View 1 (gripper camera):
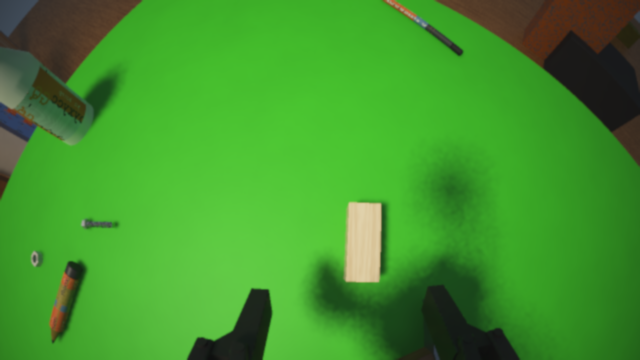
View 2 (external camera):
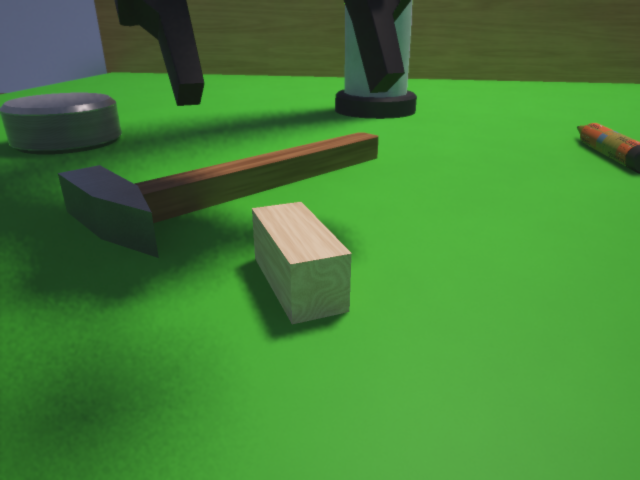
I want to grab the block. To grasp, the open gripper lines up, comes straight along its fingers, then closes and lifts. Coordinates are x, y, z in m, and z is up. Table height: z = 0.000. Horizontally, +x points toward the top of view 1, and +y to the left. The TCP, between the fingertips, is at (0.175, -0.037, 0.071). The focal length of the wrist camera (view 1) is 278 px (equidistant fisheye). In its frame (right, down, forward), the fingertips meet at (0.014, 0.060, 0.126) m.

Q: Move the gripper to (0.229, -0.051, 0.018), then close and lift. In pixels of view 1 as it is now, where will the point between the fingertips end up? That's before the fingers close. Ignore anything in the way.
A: (362, 213)

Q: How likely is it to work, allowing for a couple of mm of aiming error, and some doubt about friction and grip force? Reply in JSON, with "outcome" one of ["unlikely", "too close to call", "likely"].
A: {"outcome": "likely"}

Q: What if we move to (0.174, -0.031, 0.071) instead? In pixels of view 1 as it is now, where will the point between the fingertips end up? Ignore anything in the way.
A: (336, 305)

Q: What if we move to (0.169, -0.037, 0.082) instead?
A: (351, 320)

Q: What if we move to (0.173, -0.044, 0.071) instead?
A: (364, 307)

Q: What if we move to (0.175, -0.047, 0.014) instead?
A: (356, 290)

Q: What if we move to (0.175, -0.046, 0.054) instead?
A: (363, 298)

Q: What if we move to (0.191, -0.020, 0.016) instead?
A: (317, 269)

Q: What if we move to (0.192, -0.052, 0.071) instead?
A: (379, 268)

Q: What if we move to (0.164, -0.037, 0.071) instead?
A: (349, 324)
